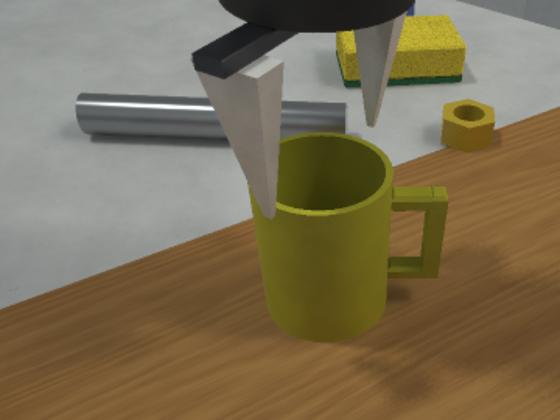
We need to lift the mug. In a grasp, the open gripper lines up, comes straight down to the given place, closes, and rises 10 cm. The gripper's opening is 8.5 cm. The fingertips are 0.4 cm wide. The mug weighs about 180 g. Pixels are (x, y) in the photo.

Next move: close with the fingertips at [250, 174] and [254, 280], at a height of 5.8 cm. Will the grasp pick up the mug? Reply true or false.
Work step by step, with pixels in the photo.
Way in: clear.
The fingers overlap it by 2.7 cm from their tips.
They meet a corner or a slope.
That's too steep for friction to hold.
Answer: false
